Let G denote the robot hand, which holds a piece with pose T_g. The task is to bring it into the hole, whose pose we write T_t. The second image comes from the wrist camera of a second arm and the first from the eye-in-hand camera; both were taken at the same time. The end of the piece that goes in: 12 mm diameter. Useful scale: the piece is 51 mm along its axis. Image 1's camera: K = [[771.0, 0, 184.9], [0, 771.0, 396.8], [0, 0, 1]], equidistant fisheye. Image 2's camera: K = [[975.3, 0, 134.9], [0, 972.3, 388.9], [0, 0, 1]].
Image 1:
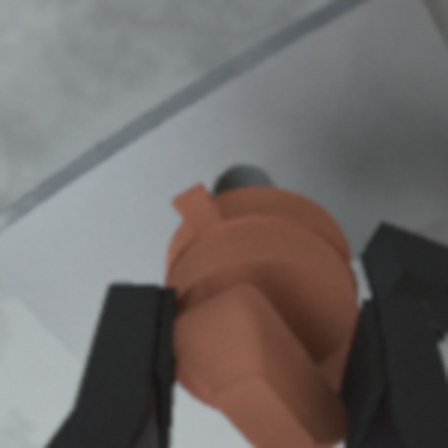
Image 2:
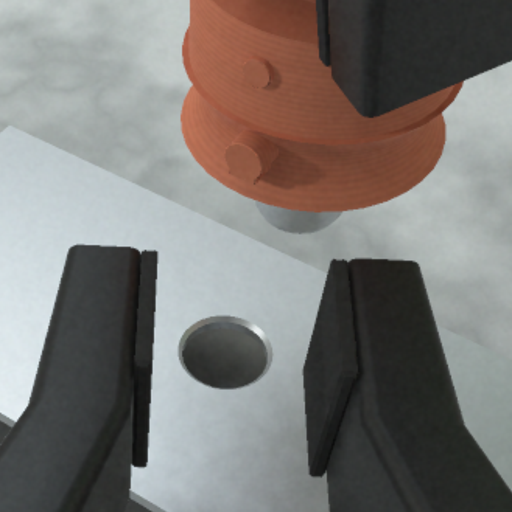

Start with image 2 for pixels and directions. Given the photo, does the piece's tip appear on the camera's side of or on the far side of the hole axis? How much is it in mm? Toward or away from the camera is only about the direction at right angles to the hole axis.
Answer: Far side, 2.8 mm

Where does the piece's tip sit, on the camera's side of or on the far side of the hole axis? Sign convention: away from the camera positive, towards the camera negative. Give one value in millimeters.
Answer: +2.8

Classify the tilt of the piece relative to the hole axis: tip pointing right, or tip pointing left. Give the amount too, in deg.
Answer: Right, 1°

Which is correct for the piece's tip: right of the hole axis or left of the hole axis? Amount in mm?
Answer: Right, 7.2 mm

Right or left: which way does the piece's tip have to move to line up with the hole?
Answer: Left

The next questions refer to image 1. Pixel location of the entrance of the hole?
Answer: (244, 193)

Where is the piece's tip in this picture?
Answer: (256, 227)

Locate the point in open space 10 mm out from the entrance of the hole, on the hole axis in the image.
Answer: (245, 214)

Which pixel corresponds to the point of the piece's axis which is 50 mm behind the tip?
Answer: (266, 418)

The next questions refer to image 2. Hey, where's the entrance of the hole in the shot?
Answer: (225, 351)

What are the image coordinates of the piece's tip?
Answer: (298, 205)

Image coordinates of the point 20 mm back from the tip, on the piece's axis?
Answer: (318, 77)

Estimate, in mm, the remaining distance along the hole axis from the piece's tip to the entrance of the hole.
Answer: 29.4 mm

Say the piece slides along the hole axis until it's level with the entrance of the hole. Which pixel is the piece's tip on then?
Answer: (273, 344)

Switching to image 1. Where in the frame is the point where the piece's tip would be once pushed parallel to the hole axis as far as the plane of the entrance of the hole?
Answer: (252, 162)

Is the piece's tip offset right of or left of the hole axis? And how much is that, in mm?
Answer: Right, 2.0 mm

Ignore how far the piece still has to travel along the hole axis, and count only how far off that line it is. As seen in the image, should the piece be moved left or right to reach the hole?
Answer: Left
